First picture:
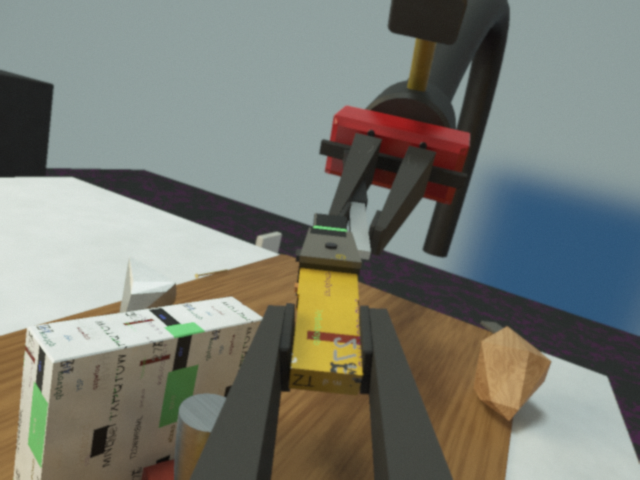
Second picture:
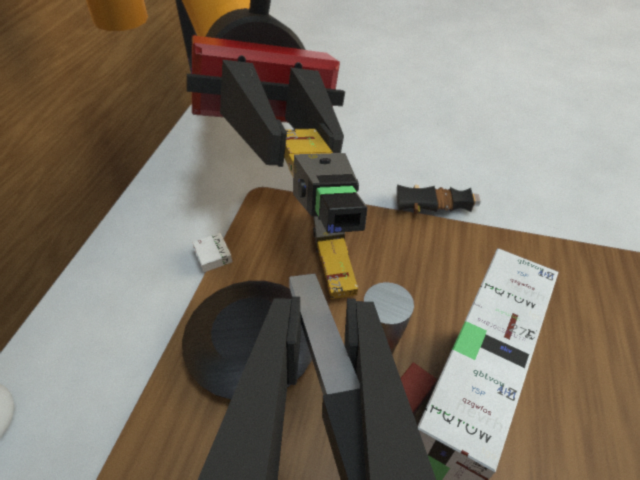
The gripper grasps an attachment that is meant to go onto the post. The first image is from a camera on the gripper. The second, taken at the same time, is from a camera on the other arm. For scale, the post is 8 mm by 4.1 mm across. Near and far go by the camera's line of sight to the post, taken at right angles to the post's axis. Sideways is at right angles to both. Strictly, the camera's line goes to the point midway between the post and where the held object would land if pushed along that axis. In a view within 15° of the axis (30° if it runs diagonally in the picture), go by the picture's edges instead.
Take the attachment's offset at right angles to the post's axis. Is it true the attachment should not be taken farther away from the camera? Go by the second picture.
No
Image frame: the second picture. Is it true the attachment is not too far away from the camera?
Yes
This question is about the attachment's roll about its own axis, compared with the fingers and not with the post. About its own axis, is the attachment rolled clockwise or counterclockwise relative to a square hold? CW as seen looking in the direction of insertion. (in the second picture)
Clockwise
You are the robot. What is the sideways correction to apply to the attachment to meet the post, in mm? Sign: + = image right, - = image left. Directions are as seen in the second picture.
-20.5 mm
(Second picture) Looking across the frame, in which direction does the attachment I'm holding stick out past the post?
To the right.
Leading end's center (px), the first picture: (329, 224)
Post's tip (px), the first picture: (360, 254)
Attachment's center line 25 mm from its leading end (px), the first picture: (328, 258)
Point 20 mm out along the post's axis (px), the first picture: (362, 281)
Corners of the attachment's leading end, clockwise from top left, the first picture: (314, 212), (346, 216), (343, 235), (312, 232)
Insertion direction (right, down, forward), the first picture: [0.03, -0.50, 0.86]
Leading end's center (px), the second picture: (347, 220)
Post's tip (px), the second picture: (302, 280)
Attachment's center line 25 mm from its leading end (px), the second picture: (327, 187)
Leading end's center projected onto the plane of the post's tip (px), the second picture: (354, 231)
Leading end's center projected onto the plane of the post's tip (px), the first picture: (329, 216)
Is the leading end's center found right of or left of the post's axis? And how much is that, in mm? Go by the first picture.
12.2 mm left
